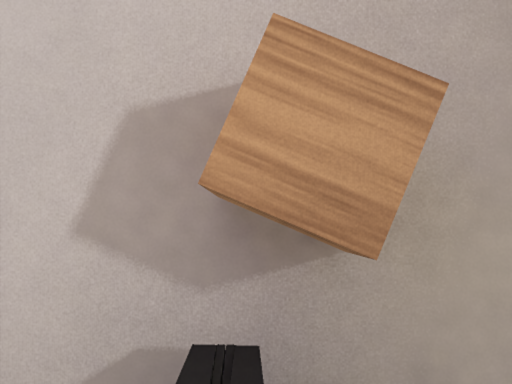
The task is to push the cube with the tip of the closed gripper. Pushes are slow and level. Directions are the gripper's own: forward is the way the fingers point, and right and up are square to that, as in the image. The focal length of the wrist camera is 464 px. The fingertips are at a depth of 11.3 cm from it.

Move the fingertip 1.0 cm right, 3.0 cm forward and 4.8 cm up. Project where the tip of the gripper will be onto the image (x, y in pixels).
[270, 128]

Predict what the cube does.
It slides, and turns clockwise by about 25° (seen from above).
